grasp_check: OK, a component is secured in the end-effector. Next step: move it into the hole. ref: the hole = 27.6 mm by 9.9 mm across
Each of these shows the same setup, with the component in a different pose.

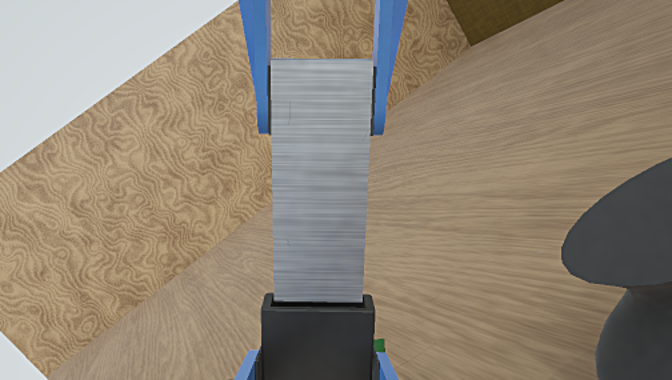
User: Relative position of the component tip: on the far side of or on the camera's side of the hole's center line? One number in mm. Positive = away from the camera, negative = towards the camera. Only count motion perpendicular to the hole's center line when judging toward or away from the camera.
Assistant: 0.0

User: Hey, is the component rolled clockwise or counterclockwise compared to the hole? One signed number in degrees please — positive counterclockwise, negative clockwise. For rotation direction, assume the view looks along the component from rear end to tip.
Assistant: 0.0

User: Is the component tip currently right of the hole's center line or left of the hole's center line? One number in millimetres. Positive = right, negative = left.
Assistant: 0.0

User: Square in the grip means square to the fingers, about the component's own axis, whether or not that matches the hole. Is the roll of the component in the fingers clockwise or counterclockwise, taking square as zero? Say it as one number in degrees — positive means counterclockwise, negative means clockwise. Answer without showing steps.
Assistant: 0.0
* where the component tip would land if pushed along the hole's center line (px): [318, 301]

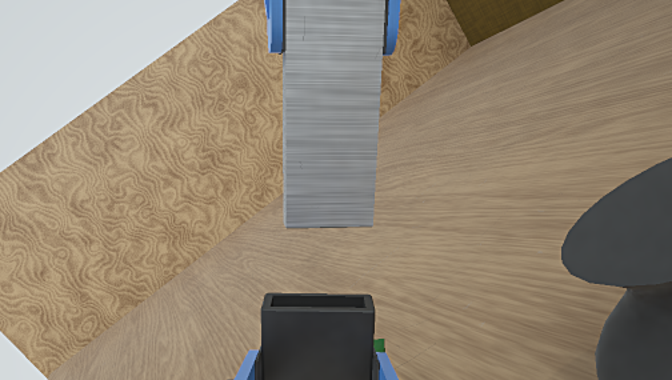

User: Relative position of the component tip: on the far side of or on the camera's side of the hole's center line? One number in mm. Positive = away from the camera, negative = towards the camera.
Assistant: +7.9

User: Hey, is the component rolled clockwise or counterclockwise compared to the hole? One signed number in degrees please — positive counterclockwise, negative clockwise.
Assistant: +9.3

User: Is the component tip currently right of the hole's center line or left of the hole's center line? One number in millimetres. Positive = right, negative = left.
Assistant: +2.4

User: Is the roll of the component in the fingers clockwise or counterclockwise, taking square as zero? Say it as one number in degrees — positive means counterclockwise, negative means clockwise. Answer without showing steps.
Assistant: 0.0
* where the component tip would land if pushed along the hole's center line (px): [326, 292]

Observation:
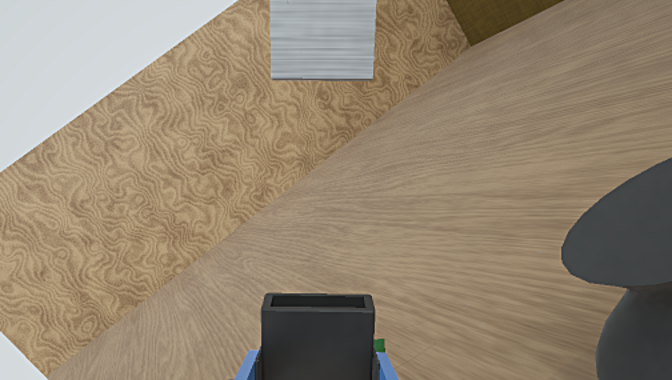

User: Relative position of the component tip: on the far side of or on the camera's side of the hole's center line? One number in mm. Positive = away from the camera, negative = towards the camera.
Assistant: +0.3

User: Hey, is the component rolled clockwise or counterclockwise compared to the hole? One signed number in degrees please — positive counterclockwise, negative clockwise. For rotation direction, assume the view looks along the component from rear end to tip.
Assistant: 0.0

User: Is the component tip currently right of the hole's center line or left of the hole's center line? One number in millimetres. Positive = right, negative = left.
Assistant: 0.0
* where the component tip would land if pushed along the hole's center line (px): [318, 301]

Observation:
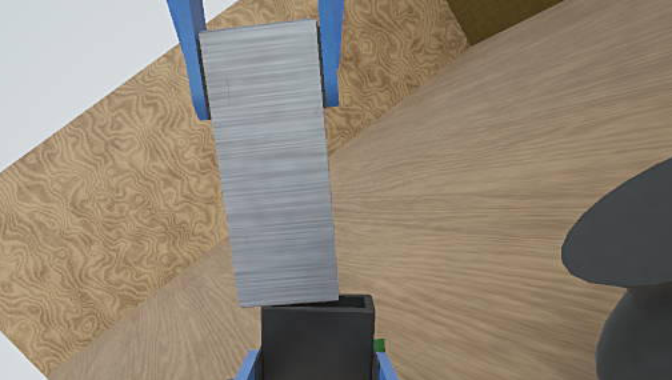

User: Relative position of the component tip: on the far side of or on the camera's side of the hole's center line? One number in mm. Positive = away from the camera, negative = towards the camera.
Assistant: -18.2

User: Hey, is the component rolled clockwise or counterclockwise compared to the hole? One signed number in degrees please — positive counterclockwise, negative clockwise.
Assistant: -1.8

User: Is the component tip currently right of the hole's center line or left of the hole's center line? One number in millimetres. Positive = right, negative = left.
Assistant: -7.7

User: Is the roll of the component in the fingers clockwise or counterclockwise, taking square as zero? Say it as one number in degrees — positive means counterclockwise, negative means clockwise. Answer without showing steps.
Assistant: 0.0
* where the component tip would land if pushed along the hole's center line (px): [290, 324]

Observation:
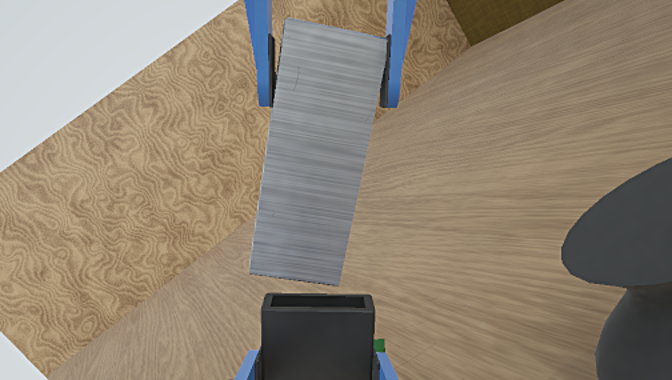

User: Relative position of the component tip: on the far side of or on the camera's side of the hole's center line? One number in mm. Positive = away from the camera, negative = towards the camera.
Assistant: -2.6

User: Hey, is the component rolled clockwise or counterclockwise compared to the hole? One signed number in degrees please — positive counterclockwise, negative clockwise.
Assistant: +7.0

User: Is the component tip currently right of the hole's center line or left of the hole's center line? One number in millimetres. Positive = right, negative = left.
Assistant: -7.3

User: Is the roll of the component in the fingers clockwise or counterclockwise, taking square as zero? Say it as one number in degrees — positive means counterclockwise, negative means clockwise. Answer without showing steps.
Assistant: +7.0
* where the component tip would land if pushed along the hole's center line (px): [293, 304]

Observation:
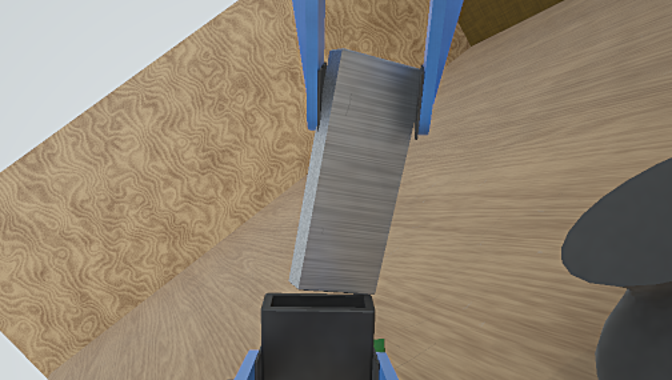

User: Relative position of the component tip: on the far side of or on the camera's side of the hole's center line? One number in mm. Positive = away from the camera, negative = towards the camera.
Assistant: +4.6

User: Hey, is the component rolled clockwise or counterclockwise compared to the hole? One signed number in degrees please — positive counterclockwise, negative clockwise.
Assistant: +23.3

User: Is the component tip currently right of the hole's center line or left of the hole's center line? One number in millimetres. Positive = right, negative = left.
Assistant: +4.1

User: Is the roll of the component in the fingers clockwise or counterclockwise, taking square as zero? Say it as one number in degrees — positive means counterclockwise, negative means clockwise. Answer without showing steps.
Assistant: +30.3
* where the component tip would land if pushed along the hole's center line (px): [331, 296]

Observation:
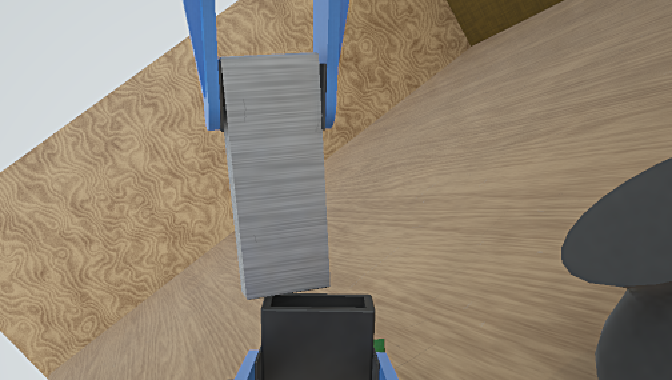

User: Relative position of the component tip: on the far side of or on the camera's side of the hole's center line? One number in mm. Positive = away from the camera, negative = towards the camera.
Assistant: +3.9

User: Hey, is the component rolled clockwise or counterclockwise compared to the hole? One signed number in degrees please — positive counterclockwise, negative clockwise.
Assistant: +18.4

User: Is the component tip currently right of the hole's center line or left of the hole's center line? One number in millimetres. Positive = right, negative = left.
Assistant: -9.6

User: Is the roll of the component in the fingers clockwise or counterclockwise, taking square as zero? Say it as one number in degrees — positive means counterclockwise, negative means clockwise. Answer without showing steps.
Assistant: +2.4
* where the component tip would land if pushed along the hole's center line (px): [286, 296]

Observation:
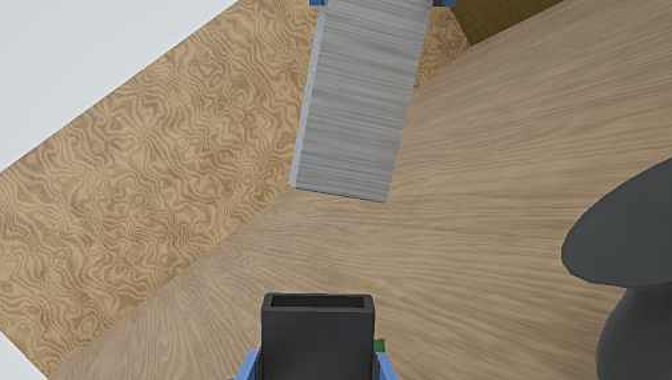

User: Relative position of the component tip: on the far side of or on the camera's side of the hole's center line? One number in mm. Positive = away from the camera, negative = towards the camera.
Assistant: -3.6

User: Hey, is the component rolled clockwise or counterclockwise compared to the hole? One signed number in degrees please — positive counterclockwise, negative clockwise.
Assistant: +15.0

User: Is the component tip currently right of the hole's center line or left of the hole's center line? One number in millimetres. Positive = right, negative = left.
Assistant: +4.7
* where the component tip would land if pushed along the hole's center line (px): [334, 305]
